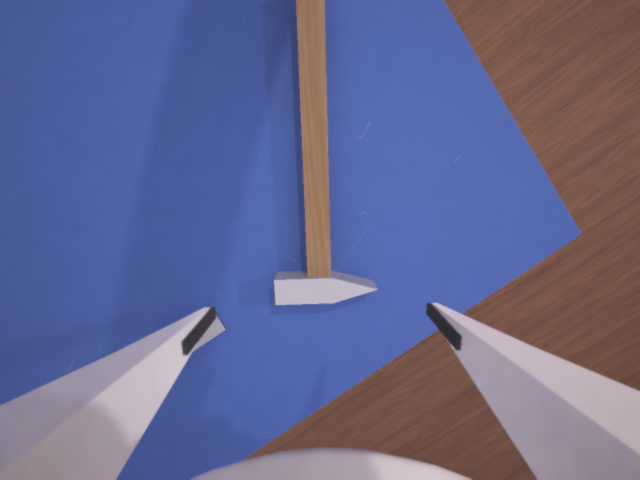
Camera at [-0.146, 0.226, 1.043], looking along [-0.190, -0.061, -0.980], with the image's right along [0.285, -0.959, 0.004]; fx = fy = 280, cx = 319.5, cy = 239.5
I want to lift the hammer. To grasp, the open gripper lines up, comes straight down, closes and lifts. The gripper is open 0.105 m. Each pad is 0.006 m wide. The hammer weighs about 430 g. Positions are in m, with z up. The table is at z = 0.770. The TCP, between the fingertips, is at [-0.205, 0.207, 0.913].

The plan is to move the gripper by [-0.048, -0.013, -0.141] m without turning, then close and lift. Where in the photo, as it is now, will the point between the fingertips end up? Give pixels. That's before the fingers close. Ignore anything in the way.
[319, 293]

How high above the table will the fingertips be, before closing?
0.002 m

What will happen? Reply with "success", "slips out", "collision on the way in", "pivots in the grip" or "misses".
slips out

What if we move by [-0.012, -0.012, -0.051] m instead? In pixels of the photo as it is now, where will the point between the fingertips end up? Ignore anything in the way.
[332, 296]

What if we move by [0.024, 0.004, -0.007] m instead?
[326, 259]

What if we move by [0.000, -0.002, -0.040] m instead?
[323, 283]

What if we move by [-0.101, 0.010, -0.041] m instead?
[267, 407]

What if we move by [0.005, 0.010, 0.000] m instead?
[305, 295]

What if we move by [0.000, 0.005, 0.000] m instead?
[311, 307]

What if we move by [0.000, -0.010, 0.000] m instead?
[340, 315]

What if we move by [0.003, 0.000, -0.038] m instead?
[322, 278]
